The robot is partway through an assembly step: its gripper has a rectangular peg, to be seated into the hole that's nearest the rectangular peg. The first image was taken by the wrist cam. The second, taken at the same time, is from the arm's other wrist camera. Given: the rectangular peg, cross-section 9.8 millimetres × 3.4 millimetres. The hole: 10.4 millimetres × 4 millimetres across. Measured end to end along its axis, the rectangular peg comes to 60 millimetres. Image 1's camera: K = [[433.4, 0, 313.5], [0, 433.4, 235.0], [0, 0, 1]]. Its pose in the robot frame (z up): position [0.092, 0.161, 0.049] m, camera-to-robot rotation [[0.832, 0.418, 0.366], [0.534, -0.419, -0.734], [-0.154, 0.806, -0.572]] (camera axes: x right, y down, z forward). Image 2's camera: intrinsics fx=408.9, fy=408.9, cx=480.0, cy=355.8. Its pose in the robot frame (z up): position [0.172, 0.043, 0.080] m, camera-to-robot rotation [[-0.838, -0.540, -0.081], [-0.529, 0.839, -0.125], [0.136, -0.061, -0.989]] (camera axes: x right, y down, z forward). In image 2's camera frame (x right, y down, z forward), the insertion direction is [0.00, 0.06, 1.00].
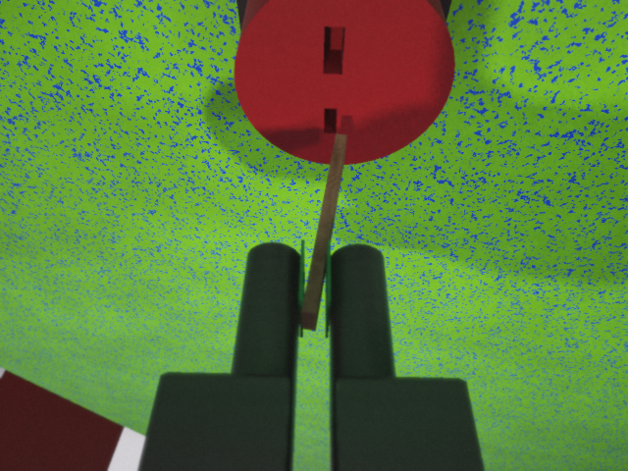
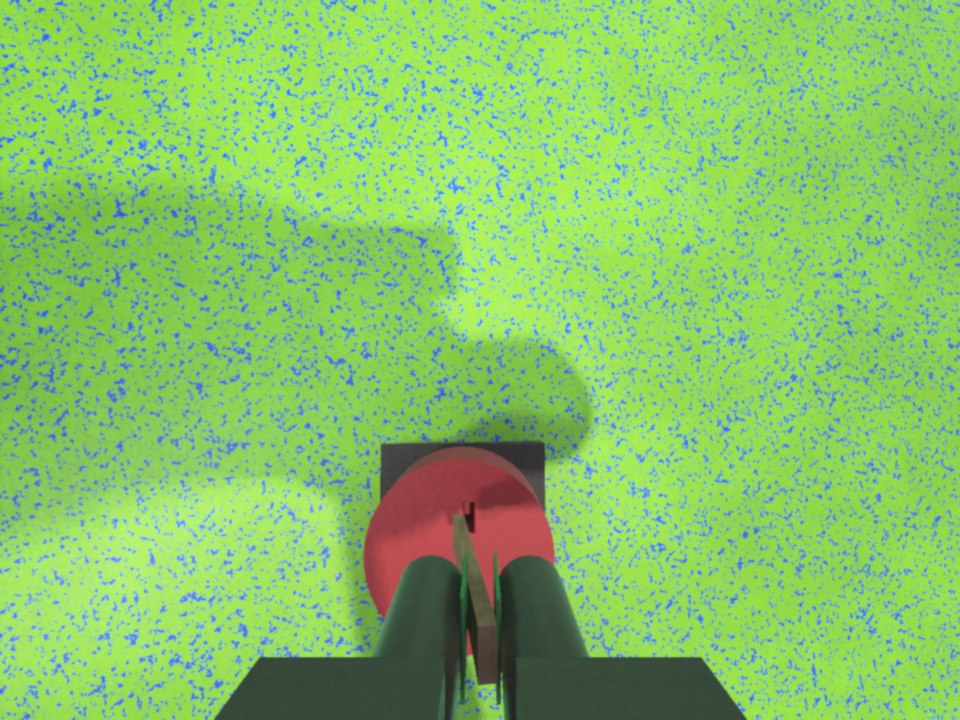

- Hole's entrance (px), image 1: (330, 121)
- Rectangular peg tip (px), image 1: (340, 146)
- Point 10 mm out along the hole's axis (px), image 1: (330, 142)
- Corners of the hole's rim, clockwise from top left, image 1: (324, 108), (337, 109), (335, 133), (323, 133)
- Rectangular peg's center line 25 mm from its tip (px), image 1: (329, 207)
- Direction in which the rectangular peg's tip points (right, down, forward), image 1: [0.16, -0.80, 0.57]
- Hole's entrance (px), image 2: (468, 517)
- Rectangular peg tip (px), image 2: (457, 529)
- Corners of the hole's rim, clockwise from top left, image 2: (463, 502), (474, 502), (474, 532), (462, 532)
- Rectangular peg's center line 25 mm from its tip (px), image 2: (466, 564)
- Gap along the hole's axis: 1.17 cm
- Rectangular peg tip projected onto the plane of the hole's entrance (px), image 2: (459, 517)
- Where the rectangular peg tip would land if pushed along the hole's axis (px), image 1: (339, 121)

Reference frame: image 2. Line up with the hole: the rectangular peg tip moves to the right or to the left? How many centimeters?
0.31 cm right

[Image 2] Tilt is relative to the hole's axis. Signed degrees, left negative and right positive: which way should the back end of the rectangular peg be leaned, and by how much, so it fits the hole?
-8°

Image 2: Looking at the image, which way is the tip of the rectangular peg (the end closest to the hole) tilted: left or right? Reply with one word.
left

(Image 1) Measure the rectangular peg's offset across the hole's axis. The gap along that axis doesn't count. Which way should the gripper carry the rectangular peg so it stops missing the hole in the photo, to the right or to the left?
It should carry it to the left.

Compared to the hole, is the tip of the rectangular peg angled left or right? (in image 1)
Right.

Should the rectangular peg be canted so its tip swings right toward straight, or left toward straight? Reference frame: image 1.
Left

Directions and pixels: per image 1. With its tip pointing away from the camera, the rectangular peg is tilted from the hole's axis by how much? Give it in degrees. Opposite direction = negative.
1
